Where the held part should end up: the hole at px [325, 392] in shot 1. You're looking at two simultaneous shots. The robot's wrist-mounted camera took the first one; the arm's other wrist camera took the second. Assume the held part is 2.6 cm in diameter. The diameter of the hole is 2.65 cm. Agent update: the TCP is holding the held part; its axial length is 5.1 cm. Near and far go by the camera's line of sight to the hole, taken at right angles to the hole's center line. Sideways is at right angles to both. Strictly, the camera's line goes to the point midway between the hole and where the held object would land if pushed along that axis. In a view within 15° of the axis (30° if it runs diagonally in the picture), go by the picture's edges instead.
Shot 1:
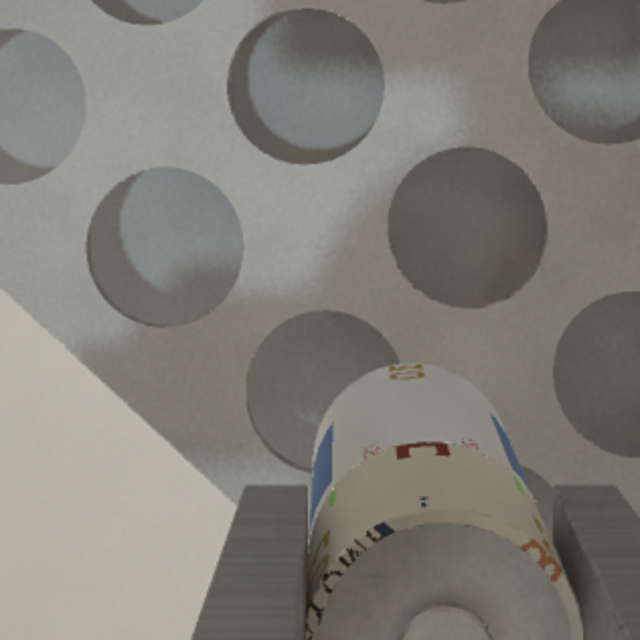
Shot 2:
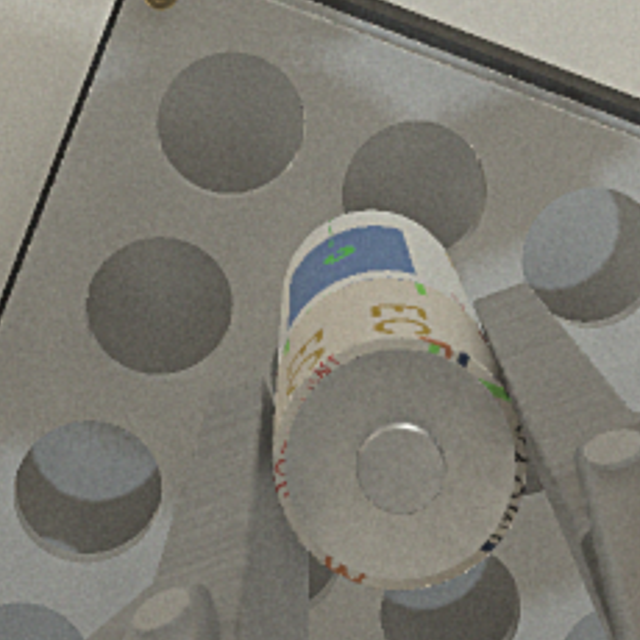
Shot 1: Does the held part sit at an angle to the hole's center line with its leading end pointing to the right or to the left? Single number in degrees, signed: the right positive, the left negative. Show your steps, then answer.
Leading end at [411, 460]
30 mm back along its center line: [428, 557]
If it were straight, that would be at [413, 535]
The difference has a component of 14.5 px to the right
At about 9.3 px/mm, that's 14.5 / 9.3 = 1.6 mm
Its rear end leans asin(1.6 / 30) = 3° that way, so its leading end points to the left
=> -3
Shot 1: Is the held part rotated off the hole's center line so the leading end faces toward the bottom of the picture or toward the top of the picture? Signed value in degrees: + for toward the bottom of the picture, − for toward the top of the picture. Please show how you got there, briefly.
Leading end at [411, 460]
30 mm back along its center line: [428, 557]
If it were straight, that would be at [413, 535]
The difference has a component of 22.7 px toward the bottom of the picture
At about 9.55 px/mm, that's 22.7 / 9.55 = 2.4 mm
Its rear end leans asin(2.4 / 30) = 5° that way, so its leading end points toward the top of the picture
=> -5
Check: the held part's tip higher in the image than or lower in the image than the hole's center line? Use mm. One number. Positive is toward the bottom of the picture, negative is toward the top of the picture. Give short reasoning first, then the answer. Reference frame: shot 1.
Leading end at [411, 460], hole at [325, 392]
Gap along the axis ≈ 38.1 mm
Pushed straight in, it lands at [409, 397]
Its miss has a component of 4.8 px toward the bottom of the picture
Scale that way ≈ 6.24 px/mm
Offset = 4.8 / 6.24 = 0.8 mm
=> 0.8
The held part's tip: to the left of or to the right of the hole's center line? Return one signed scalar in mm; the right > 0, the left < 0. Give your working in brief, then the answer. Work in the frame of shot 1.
Leading end at [411, 460], hole at [325, 392]
Gap along the axis ≈ 38.1 mm
Pushed straight in, it lands at [409, 397]
Its miss has a component of 83.8 px to the right
Scale that way ≈ 6.12 px/mm
Offset = 83.8 / 6.12 = 13.7 mm
=> 13.7
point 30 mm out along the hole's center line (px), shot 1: [312, 437]
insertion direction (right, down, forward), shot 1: [0.05, 0.08, 1.00]
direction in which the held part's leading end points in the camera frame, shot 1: [0.00, 0.00, 1.00]
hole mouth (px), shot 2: [414, 192]
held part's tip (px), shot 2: [371, 298]
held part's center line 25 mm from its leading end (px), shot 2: [382, 366]
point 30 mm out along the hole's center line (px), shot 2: [448, 250]
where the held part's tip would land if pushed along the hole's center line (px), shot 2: [342, 215]
